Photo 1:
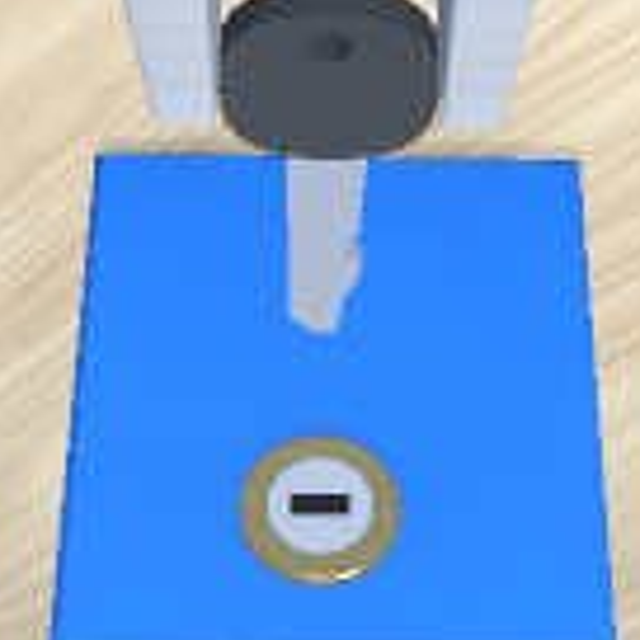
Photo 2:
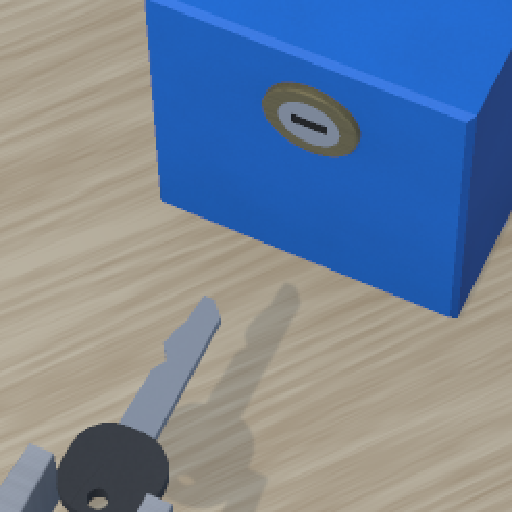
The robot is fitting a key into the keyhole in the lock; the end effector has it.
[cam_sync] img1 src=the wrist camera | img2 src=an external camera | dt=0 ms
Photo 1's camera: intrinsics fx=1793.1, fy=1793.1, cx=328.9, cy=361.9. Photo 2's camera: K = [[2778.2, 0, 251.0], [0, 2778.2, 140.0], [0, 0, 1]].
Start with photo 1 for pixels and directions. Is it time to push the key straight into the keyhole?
Yes. It's lined up and straight, so push it straight in.
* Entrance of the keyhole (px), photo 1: (320, 505)
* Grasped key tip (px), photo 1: (325, 322)
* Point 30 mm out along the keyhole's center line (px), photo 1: (322, 386)
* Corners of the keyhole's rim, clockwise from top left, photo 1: (289, 494), (350, 495), (350, 516), (289, 515)
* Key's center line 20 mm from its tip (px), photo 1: (326, 211)
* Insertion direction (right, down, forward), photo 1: [-0.01, 0.51, 0.86]
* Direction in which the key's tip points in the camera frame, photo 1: [-0.01, 0.51, 0.86]
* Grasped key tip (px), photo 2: (209, 300)
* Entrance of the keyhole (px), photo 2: (308, 124)
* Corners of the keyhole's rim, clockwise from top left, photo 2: (291, 113), (326, 127), (326, 135), (291, 121)
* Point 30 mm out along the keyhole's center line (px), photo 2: (242, 244)
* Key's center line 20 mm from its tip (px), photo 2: (162, 387)
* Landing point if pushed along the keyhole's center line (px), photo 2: (308, 123)
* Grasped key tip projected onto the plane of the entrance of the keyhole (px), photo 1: (321, 505)
